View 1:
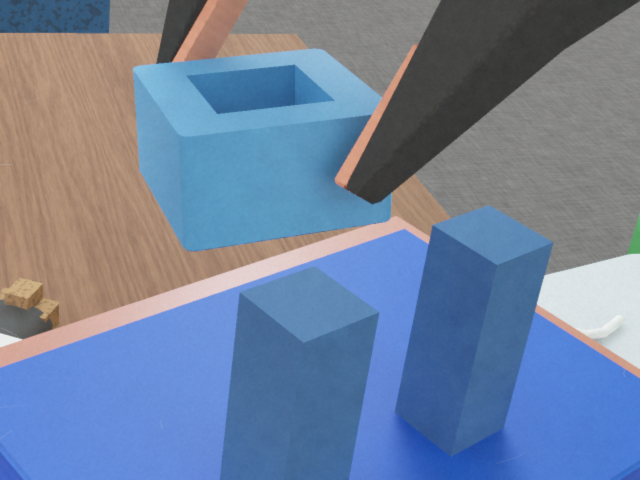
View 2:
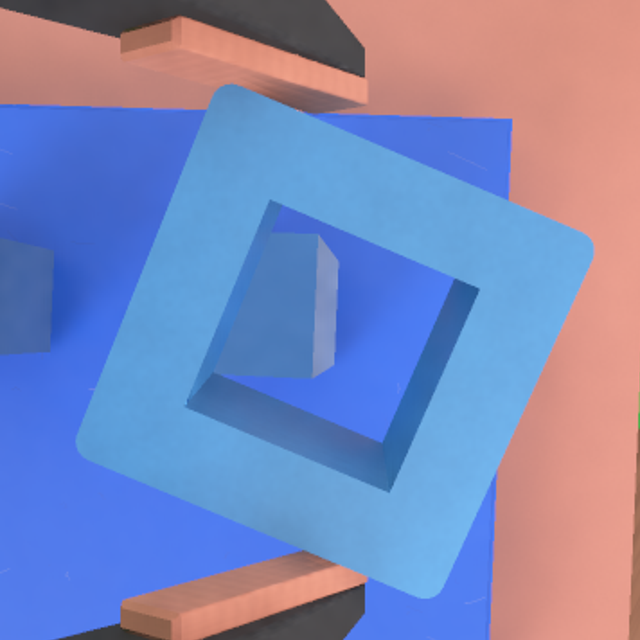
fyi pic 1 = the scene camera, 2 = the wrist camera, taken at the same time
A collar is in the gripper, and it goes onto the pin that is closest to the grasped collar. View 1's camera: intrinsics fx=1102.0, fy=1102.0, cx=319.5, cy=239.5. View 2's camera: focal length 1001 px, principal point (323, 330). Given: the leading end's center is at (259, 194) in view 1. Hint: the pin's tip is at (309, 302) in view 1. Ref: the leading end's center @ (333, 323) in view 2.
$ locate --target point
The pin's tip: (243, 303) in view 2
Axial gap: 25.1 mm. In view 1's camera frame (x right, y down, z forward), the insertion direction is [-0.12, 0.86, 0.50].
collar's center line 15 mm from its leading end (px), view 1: (258, 109)
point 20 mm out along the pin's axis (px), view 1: (323, 208)
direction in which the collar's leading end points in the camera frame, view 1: [-0.01, 0.89, 0.45]
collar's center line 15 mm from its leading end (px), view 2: (331, 342)
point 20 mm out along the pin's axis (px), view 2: (216, 298)
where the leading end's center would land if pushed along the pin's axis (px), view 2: (344, 325)
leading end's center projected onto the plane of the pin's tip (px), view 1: (246, 316)

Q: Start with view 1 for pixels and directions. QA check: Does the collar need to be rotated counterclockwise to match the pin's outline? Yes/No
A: Yes

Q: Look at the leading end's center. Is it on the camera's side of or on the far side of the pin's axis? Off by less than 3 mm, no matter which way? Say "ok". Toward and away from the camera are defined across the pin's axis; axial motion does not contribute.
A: camera's side

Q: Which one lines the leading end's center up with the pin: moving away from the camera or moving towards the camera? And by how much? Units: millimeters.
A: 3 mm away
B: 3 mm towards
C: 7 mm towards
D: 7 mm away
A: D

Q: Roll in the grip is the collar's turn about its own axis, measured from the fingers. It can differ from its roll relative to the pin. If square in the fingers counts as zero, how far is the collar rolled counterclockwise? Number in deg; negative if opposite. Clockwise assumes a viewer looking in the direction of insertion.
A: -23

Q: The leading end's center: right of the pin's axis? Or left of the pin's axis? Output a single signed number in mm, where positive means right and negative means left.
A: -11

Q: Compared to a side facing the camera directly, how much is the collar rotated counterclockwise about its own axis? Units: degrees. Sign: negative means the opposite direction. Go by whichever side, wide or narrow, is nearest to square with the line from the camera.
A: 17

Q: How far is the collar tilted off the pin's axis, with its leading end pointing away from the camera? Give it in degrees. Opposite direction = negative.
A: -3

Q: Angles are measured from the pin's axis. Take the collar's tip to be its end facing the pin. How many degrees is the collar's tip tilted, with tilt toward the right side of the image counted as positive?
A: 6°

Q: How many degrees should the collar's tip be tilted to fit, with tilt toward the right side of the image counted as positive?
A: -6°

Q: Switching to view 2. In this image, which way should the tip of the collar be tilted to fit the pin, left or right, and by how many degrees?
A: Right, 2 degrees
